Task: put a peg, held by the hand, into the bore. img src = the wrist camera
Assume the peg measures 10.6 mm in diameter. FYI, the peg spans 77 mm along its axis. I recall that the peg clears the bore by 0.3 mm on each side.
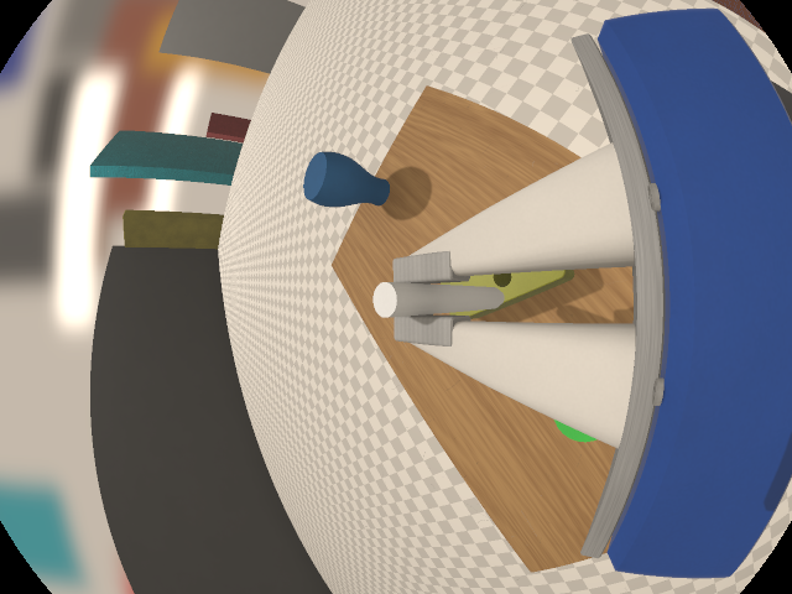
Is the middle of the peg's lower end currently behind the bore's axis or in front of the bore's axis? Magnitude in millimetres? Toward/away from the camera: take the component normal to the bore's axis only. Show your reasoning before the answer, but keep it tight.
Tip at [498, 297], bore at [502, 276]
Gap along the axis ≈ 11.1 mm
Pushed straight in, it lands at [507, 297]
Its miss has a component of 5.2 px toward the viewer
Scale that way ≈ 1.64 px/mm
Offset = 5.2 / 1.64 = 3.2 mm
Answer: In front, 3.2 mm

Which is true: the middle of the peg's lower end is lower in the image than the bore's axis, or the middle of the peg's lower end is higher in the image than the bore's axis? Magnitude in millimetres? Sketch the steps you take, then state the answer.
Tip at [498, 297], bore at [502, 276]
Gap along the axis ≈ 11.1 mm
Pushed straight in, it lands at [507, 297]
Its miss has a component of 20.4 px toward the bottom of the picture
Scale that way ≈ 1.85 px/mm
Offset = 20.4 / 1.85 = 11.0 mm
Answer: Lower, 11.0 mm

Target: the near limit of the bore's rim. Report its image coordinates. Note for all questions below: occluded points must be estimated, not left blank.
[511, 276]

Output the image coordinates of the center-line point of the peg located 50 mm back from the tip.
[439, 298]

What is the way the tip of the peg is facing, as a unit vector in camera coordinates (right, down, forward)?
[0.72, -0.01, 0.69]

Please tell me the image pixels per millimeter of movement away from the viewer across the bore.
1.6

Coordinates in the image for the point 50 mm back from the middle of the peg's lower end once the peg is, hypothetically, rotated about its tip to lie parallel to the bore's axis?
[437, 300]

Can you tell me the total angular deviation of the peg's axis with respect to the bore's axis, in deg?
1 degree
